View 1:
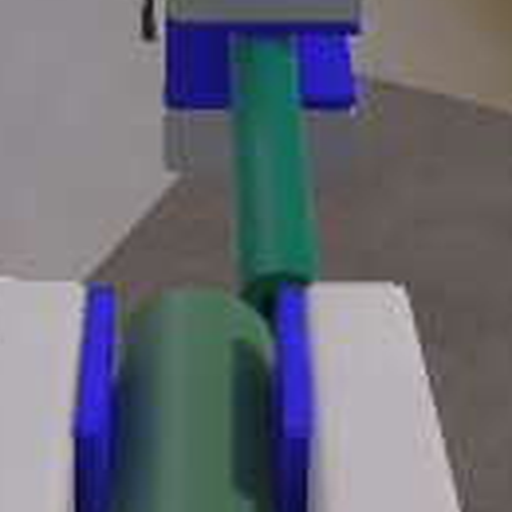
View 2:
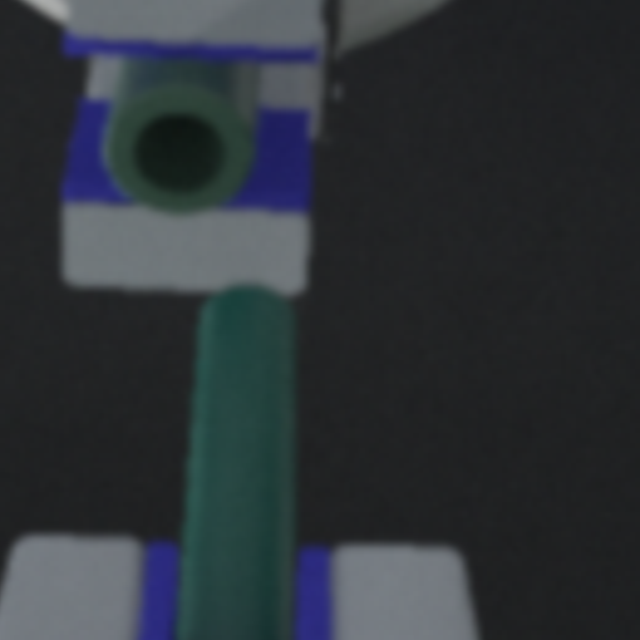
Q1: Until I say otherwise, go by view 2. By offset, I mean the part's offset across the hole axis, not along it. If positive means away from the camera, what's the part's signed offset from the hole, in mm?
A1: +7.1 mm
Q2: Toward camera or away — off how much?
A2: 7.1 mm away from the camera.
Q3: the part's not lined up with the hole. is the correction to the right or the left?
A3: to the left
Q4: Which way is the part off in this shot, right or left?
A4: It's off to the right.
